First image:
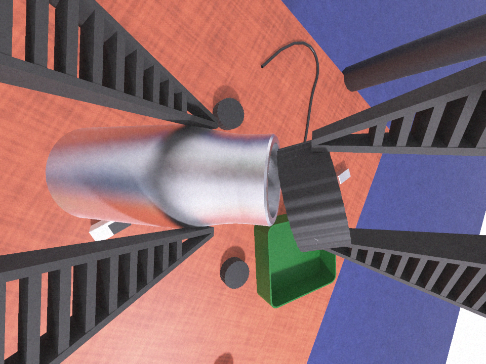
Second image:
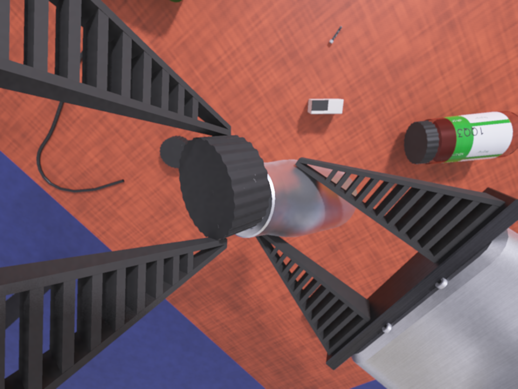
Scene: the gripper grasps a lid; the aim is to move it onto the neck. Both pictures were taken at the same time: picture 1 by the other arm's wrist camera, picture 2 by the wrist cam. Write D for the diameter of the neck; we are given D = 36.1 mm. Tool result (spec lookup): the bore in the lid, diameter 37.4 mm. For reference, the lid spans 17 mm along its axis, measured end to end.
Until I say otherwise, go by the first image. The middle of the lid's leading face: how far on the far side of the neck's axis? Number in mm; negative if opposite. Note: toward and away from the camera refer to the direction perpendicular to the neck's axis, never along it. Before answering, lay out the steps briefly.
The first image: leading end at (291, 199), neck at (275, 180)
The second image: leading end at (236, 182), neck at (242, 198)
Let g be the gap along the axis, d the offset away from the first image's camera, and s the offset downward in the first image
s ≈ 7.1 mm
In the first image it looks 6.6 mm out along the axis: 0.99 g + 0.16 d - 0.01 s = 6.6
In the second image it looks -7.0 mm across the axis (down is positive): -0.67 d - 0.74 s = -7.0
Solving: g = 6.3 mm, d = 2.6 mm
Answer: 2.6
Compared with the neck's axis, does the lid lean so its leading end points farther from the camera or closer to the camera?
farther
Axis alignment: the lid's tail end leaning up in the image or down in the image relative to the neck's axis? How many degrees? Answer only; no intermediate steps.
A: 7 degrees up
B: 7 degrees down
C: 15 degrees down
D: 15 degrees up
D
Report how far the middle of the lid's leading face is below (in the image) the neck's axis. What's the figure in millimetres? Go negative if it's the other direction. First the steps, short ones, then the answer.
Leading end at (291, 199), neck at (275, 180)
Gap along the axis ≈ 6.3 mm
Pushed straight on, it lands at (275, 198)
Its miss has a component of 17.8 px down in the image
Scale that way ≈ 2.49 px/mm
Offset = 17.8 / 2.49 = 7.1 mm
Answer: 7.1
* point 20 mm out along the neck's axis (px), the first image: (329, 182)
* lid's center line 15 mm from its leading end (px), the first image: (330, 190)
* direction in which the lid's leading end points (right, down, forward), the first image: [-0.93, 0.23, 0.30]
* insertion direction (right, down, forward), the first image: [-0.95, -0.04, 0.30]
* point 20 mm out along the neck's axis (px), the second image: (207, 199)
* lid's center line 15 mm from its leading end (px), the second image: (207, 189)
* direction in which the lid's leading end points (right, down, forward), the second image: [0.73, -0.21, 0.65]
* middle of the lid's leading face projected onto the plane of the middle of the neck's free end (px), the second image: (246, 183)
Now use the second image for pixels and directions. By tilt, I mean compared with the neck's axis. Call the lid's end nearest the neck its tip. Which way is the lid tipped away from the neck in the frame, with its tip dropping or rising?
rising
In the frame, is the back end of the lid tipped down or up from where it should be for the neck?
down
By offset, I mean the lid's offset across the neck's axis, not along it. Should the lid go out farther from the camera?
Yes
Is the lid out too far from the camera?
No
